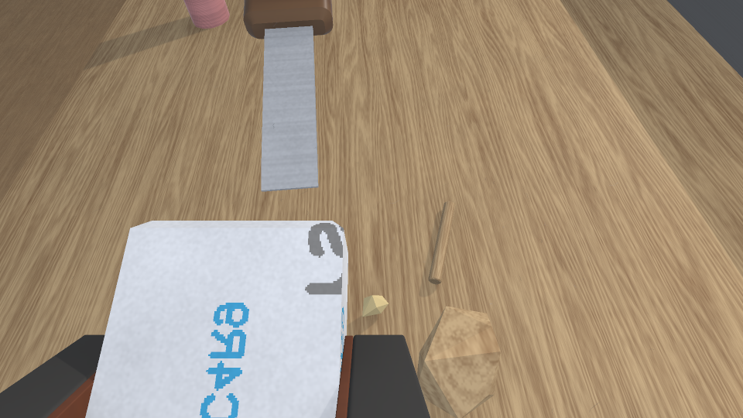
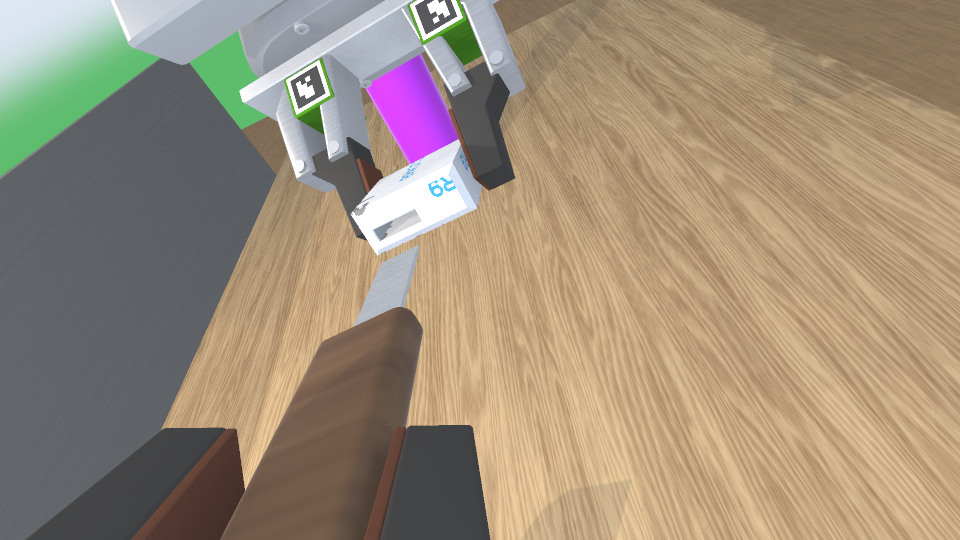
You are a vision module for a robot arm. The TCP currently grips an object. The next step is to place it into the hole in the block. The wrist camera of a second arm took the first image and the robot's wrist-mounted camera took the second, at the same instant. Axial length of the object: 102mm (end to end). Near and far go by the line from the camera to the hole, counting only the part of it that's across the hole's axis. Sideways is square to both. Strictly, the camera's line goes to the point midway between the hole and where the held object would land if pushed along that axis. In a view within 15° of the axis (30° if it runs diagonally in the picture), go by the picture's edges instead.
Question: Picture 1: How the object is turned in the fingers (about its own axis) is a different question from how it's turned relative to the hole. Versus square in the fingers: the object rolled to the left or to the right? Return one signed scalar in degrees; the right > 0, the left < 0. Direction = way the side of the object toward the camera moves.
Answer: +26
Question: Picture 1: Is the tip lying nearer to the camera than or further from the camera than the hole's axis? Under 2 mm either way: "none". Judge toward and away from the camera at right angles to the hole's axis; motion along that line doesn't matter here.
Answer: further
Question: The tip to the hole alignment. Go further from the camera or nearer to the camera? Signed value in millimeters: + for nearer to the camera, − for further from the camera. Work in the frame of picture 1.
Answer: +5.1
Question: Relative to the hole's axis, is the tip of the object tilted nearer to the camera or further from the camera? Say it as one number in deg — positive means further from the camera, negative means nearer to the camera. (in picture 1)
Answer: -1
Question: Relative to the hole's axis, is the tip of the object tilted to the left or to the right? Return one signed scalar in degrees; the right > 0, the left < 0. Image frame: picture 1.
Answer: +4
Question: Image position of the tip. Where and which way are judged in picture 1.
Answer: (289, 188)
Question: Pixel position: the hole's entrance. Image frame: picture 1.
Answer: (284, 233)
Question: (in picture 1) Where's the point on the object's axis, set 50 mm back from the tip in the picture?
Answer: (289, 12)
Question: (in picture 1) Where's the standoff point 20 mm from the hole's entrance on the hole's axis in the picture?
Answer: (292, 141)
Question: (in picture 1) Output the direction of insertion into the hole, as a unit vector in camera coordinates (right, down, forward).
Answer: [0.00, 0.93, -0.38]
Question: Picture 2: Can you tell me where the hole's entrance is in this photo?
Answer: (397, 226)
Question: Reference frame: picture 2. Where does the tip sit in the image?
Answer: (400, 254)
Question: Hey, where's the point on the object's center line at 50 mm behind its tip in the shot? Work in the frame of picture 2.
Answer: (366, 351)
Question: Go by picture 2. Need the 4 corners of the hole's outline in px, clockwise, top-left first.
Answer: (373, 230), (415, 209), (422, 221), (380, 241)
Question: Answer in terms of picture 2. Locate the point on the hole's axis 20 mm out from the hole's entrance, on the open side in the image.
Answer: (381, 253)
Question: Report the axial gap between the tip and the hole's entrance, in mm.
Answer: 11.6 mm
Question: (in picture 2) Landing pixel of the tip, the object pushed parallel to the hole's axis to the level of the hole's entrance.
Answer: (408, 239)
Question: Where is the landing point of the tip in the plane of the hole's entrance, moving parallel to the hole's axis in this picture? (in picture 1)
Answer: (285, 242)
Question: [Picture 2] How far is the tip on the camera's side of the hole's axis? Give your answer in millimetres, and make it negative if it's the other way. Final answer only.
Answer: -2.0
